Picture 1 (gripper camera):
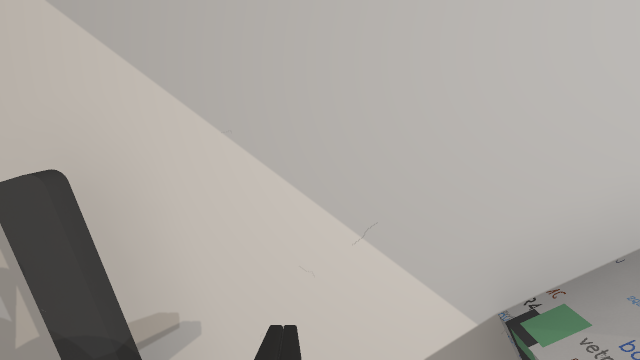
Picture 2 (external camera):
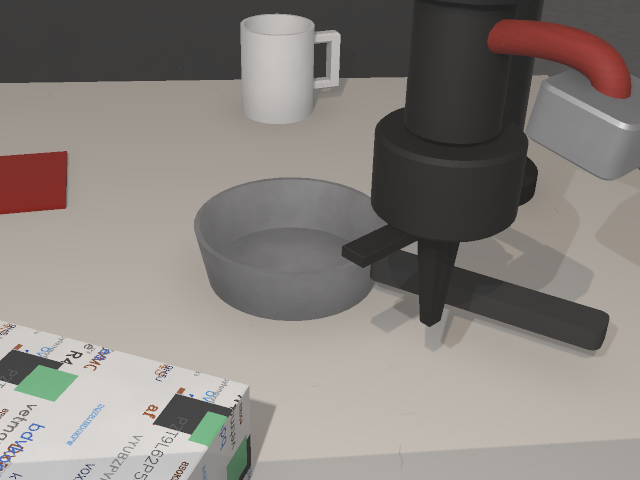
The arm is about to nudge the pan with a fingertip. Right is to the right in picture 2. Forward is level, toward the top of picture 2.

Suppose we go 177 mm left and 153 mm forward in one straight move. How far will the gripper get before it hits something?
All the way
